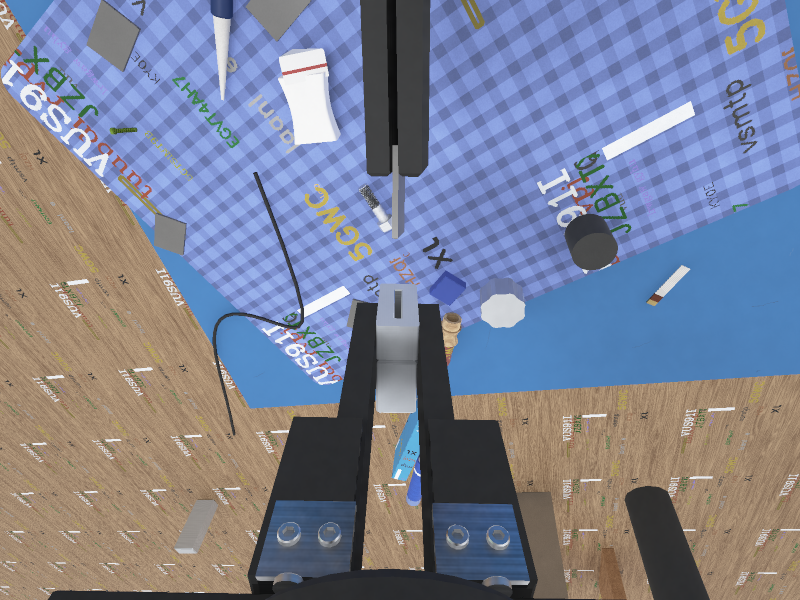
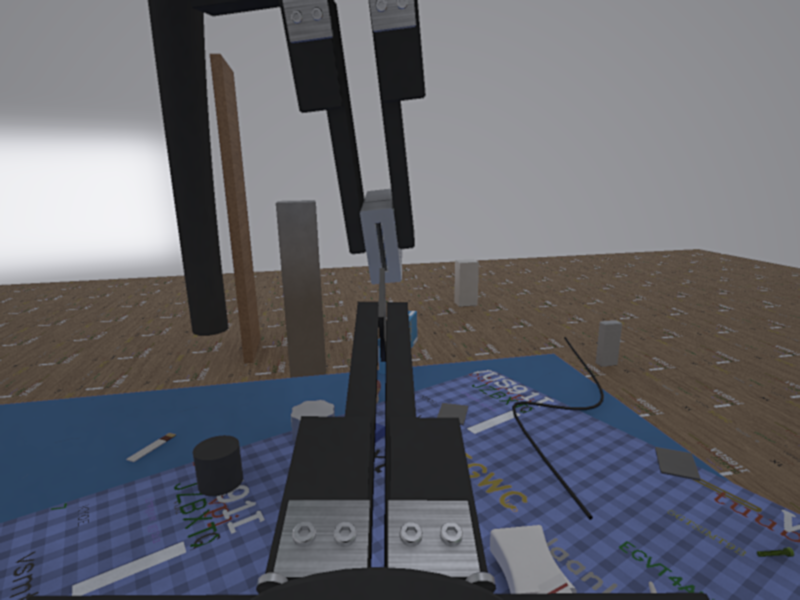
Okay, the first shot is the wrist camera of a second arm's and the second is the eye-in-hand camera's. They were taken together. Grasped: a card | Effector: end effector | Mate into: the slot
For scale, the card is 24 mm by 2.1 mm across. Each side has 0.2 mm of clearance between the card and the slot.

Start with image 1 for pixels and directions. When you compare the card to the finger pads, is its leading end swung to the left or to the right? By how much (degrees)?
0 deg

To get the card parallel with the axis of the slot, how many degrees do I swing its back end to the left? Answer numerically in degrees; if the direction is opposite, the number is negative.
0

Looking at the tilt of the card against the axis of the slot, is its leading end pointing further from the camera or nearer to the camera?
nearer

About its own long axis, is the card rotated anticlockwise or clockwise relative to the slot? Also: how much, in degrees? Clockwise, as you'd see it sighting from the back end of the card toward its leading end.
clockwise, 6 deg

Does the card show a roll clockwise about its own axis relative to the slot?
yes

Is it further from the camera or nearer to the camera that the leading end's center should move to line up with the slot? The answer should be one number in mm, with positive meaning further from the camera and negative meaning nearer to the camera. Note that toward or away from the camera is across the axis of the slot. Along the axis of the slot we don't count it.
-11

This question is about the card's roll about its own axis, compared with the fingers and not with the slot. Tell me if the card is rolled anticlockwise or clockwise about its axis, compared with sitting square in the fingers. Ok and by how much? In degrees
anticlockwise, 3 deg
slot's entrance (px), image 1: (398, 302)
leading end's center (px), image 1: (398, 235)
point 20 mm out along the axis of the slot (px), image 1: (398, 253)
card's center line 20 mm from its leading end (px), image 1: (399, 181)
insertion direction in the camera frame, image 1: [-0.02, 0.90, 0.43]
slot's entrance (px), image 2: (381, 247)
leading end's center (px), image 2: (383, 290)
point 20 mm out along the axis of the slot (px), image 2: (379, 264)
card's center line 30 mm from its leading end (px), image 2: (382, 336)
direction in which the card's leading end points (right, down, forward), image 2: [-0.02, -0.62, 0.78]
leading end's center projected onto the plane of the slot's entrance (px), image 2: (385, 268)
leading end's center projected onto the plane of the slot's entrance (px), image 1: (397, 291)

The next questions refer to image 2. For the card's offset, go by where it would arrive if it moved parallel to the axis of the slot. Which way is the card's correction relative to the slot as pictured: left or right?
Left

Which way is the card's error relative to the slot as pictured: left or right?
Right

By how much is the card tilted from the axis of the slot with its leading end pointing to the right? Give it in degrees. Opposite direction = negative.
-3

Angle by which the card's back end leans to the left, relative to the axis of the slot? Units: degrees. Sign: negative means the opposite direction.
-3

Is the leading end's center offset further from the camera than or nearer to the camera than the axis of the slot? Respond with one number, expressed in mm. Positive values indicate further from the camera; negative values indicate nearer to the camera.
11
